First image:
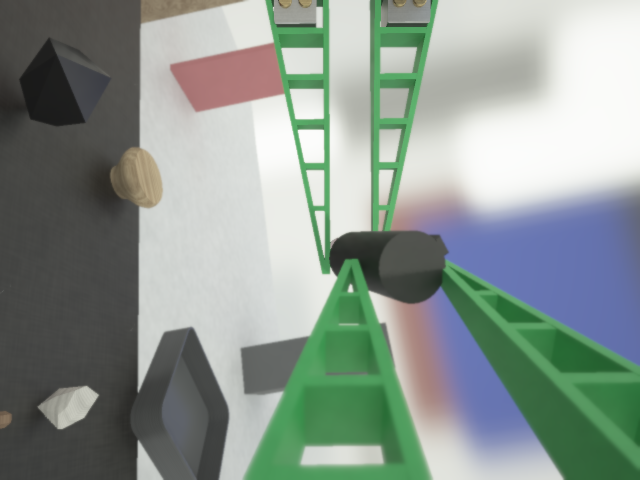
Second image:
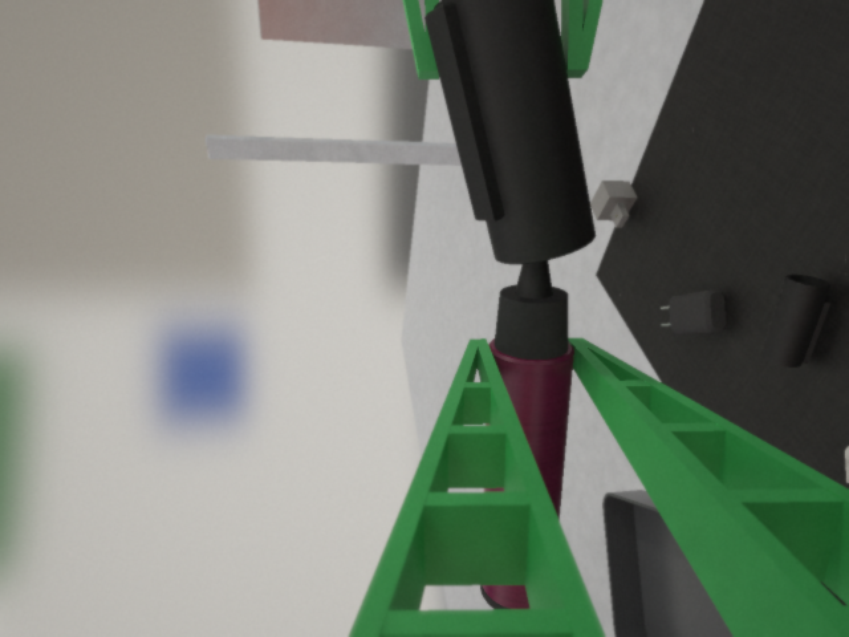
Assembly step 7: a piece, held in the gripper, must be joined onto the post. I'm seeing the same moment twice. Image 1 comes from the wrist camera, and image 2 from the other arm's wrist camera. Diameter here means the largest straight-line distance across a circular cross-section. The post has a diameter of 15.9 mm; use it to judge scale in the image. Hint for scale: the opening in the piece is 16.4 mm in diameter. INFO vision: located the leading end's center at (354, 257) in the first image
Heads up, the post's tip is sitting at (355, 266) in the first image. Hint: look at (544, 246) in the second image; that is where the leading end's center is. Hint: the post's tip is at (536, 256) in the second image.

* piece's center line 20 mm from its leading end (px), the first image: (375, 261)
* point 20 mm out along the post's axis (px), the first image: (361, 271)
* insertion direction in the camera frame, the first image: [0.00, -0.03, 1.00]
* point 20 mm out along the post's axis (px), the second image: (541, 155)
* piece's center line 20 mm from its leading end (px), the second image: (522, 145)
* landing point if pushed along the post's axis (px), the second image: (543, 260)
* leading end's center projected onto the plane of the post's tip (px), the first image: (353, 257)

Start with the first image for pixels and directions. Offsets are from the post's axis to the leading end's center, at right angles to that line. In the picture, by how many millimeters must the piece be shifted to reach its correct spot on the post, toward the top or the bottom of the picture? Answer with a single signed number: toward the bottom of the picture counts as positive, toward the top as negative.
+3.4 mm

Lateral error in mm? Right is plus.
-0.8 mm

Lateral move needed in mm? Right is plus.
0.8 mm

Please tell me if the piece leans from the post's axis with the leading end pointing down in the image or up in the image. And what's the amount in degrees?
down, 1 deg

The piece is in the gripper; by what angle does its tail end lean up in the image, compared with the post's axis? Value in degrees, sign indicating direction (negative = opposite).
1
